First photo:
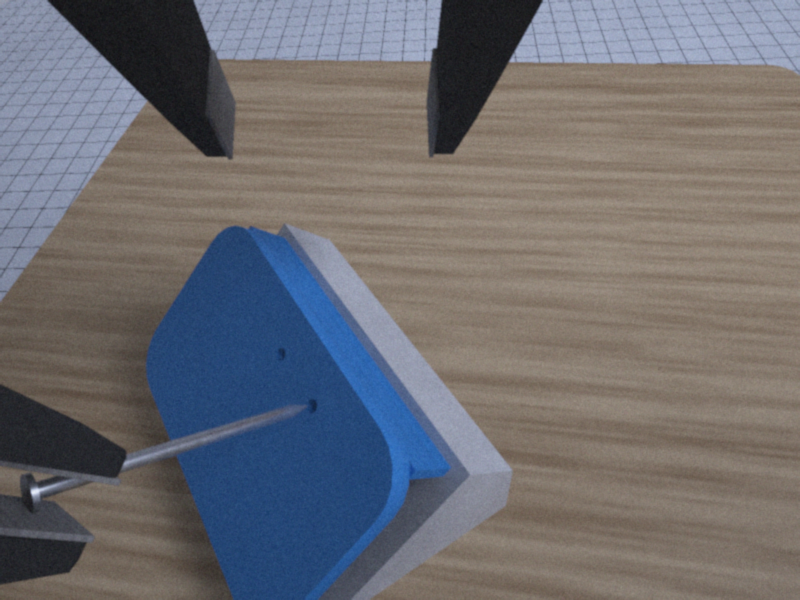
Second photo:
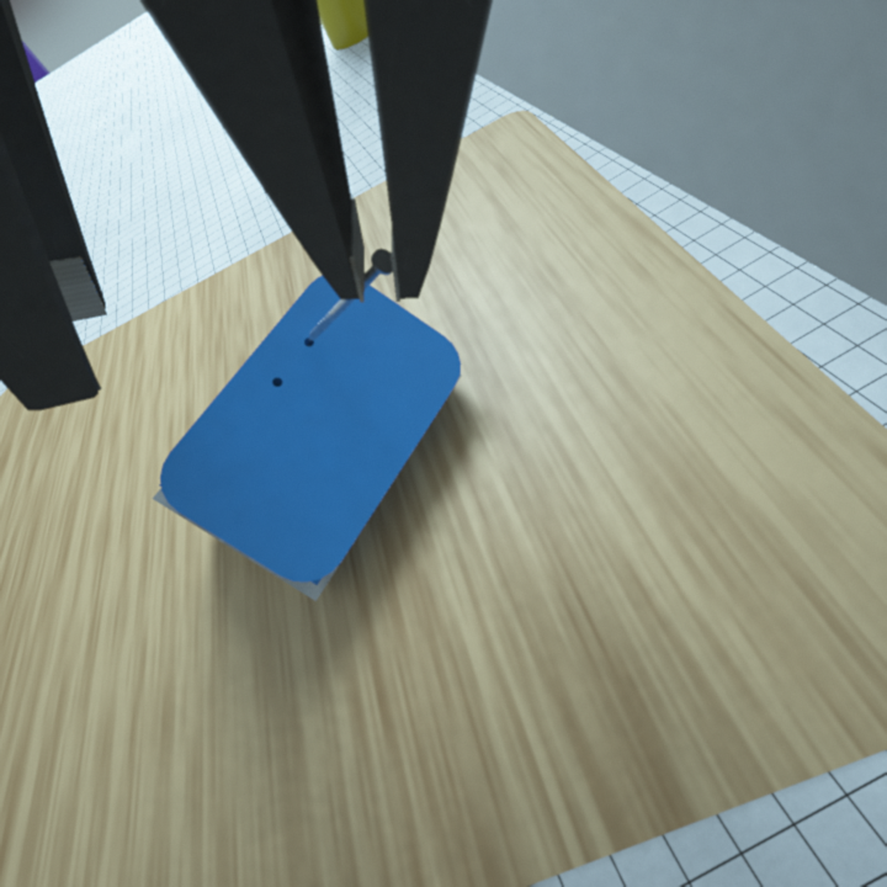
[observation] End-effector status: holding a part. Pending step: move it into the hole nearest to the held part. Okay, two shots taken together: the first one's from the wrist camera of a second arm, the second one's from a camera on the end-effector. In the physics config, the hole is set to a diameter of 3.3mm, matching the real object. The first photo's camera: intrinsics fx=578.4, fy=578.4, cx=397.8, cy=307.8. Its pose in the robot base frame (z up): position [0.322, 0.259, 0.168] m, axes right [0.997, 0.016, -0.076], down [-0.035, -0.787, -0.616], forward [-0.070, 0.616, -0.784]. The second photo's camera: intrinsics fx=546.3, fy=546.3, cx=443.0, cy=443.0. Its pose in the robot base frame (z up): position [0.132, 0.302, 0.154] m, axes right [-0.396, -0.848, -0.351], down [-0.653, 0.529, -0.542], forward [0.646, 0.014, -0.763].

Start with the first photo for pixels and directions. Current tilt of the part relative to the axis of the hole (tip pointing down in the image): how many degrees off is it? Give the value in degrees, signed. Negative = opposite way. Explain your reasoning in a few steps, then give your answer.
Tip at x=306, y=406
50 mm back along its center line: x=76, y=478
If it were straight, that would be at x=87, y=394
The difference has a component of 87.3 px down in the image
At about 6.1 px/mm, that's 87.3 / 6.1 = 14.3 mm
Its tail end leans asin(14.3 / 50) = 17° that way, so its tip points up in the image
Answer: -17

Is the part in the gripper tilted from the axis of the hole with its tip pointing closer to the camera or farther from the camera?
Closer

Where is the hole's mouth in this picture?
x=311, y=406

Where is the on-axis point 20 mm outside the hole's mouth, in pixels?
x=242, y=402

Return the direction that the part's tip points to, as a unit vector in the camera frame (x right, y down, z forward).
[0.67, -0.12, 0.73]

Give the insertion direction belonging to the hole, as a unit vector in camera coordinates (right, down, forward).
[0.61, 0.17, 0.77]

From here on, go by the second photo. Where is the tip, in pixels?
x=309, y=340

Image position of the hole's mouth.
x=309, y=342

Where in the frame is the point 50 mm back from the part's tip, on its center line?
x=371, y=274

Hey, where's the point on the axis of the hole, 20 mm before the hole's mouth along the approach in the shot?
x=310, y=315

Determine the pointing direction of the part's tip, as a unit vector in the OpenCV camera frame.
[-0.53, 0.19, 0.83]

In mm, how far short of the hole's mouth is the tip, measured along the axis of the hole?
1.7 mm

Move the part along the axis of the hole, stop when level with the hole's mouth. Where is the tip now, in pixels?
x=309, y=342

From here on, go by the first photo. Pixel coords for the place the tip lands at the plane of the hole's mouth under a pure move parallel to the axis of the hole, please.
x=311, y=406
